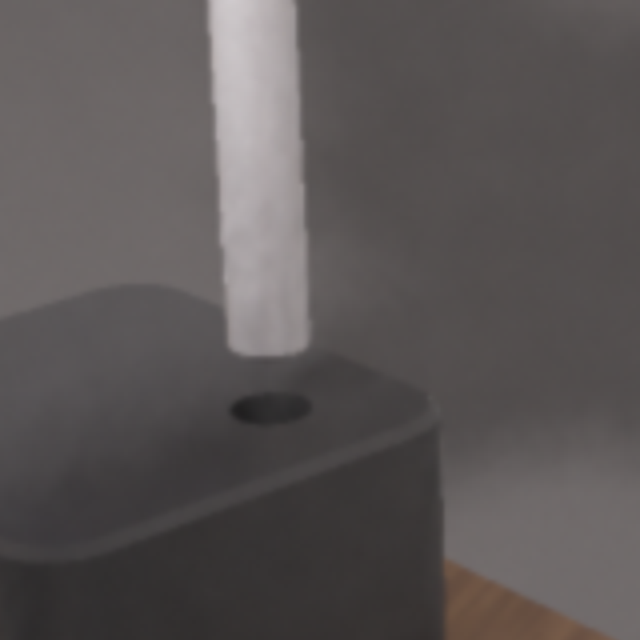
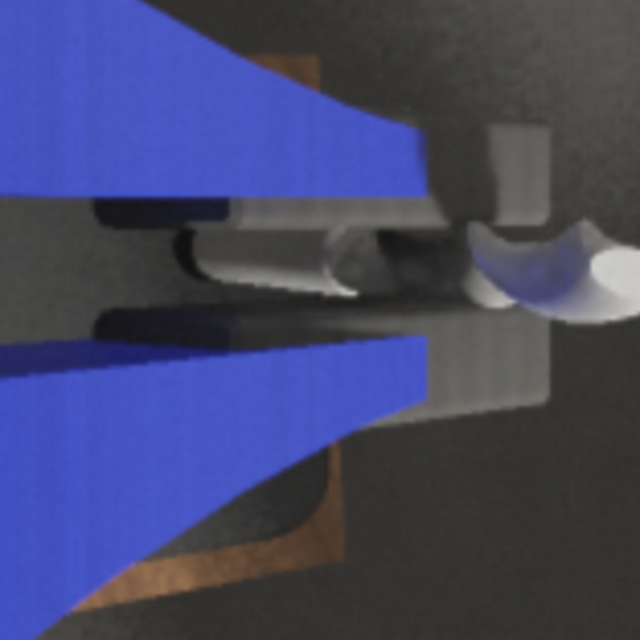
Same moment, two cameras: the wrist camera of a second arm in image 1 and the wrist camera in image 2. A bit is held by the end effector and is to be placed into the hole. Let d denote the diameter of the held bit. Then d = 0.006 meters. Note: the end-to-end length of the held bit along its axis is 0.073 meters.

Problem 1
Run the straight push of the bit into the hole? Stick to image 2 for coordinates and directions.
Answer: Yes. It's lined up and straight, so guide it straight in.
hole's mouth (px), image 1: [270, 408]
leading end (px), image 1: [269, 348]
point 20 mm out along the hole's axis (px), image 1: [257, 149]
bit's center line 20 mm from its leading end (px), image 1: [256, 85]
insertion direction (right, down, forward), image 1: [0.04, 0.94, 0.35]
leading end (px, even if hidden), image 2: [226, 246]
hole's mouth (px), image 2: [209, 246]
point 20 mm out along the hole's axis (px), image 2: [283, 251]
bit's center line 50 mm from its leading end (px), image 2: [463, 262]
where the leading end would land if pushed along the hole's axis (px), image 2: [210, 245]
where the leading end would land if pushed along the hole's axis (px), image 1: [272, 408]
